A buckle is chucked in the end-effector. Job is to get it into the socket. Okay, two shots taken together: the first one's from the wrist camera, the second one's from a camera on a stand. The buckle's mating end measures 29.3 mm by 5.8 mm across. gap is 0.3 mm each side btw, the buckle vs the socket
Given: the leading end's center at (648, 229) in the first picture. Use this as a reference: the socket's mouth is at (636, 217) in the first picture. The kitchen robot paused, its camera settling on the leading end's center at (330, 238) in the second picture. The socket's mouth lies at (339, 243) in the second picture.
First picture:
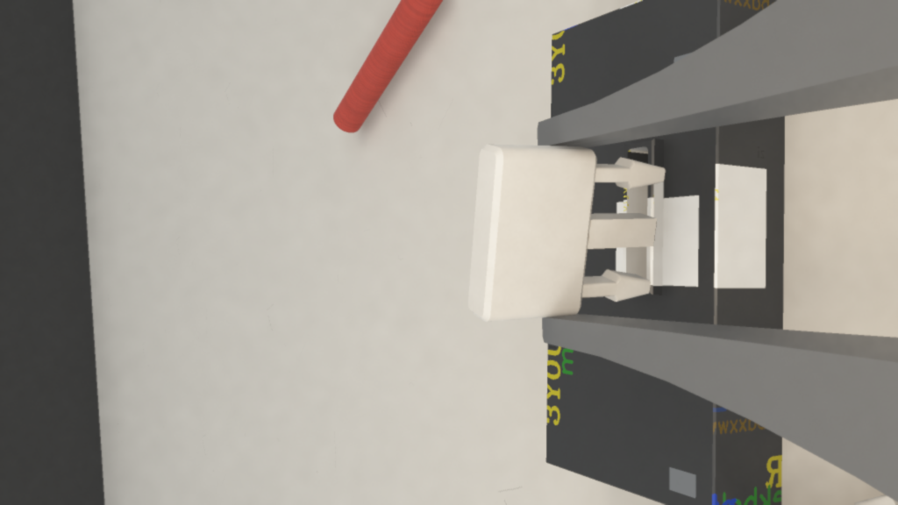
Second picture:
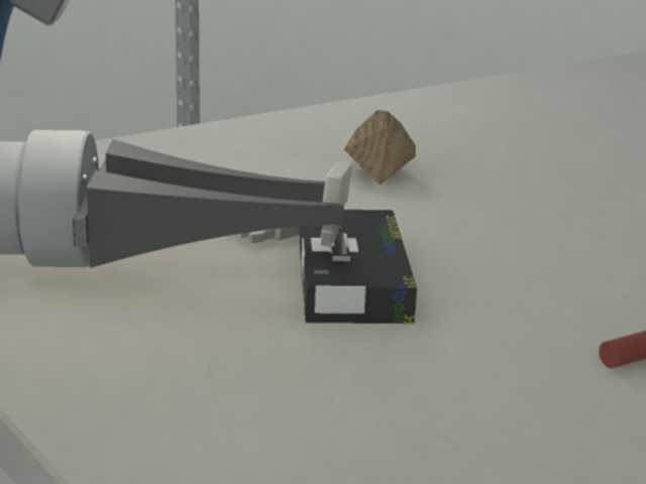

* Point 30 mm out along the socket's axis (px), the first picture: (521, 210)
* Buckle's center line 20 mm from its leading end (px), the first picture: (566, 231)
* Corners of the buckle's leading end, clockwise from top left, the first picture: (647, 164), (665, 168), (649, 294), (632, 286)
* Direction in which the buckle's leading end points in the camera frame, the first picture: [0.91, -0.03, 0.41]
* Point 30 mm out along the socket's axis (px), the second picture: (342, 189)
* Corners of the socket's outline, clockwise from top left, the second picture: (332, 232), (343, 232), (347, 254), (335, 254)
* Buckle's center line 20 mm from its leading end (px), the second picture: (335, 202)
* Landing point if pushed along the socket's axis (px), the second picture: (329, 241)
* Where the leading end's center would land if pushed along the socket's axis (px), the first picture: (653, 229)
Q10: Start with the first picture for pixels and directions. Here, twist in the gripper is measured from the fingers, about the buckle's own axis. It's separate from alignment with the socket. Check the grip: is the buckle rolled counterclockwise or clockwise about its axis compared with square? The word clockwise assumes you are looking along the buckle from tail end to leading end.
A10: Clockwise
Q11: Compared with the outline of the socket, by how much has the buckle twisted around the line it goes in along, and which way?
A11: Clockwise, 14.2°.
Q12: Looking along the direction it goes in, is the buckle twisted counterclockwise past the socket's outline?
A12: No.
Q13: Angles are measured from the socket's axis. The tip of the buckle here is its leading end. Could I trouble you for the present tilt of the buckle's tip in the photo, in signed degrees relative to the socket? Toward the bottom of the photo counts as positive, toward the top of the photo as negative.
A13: -3.6°
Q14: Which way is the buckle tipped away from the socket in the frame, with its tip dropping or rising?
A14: rising
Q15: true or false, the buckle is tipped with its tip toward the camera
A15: true
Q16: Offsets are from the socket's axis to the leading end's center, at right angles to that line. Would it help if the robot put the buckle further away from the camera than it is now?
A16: Yes
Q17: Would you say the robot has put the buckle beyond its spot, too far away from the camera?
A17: No
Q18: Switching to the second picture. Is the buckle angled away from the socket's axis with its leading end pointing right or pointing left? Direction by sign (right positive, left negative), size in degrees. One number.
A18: -5.5
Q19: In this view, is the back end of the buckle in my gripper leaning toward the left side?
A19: No
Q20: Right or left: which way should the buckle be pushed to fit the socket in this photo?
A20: It should be pushed to the right.
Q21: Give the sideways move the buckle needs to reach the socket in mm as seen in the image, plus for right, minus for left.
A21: +5 mm
